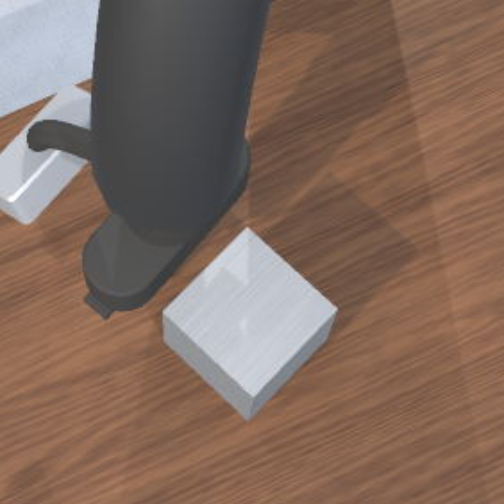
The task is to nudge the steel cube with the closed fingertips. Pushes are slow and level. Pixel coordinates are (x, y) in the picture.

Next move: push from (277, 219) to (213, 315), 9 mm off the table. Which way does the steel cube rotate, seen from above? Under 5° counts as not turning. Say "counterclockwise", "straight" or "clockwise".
counterclockwise
